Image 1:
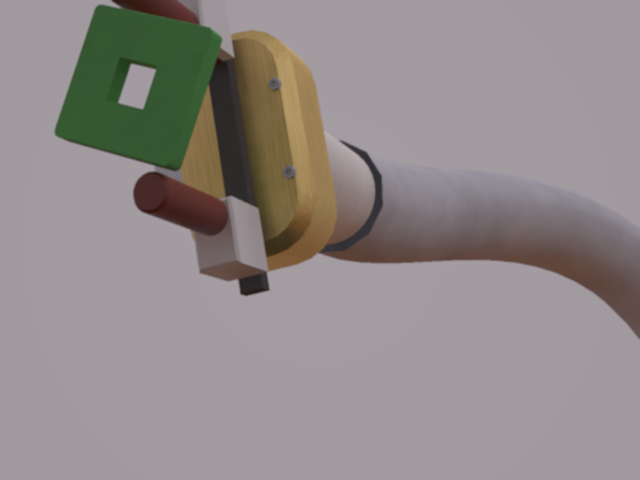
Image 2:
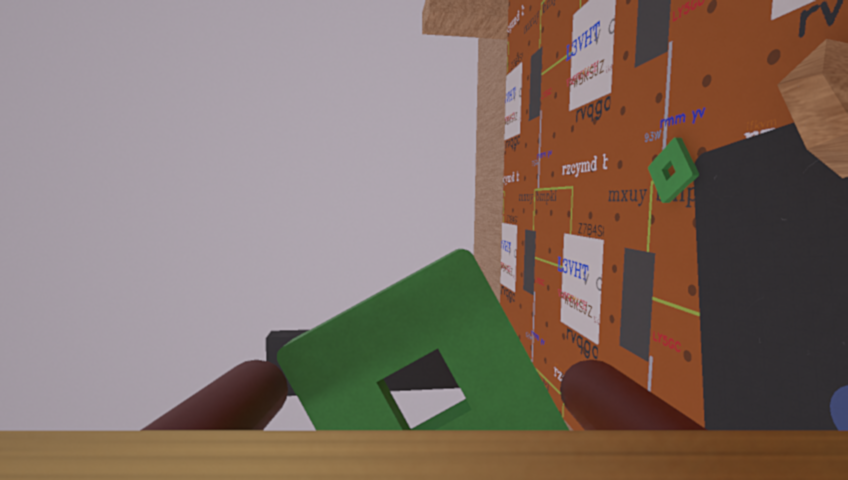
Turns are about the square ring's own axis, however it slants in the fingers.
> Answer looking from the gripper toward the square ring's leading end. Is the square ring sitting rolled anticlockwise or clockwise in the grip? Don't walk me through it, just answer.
anticlockwise
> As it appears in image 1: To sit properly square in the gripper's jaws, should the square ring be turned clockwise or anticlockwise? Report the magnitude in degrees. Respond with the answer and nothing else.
28.8° anticlockwise
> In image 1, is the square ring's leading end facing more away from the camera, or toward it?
toward
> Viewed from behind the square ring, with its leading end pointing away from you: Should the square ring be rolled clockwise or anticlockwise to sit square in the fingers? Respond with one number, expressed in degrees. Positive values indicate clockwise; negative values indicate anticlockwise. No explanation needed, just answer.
28.8
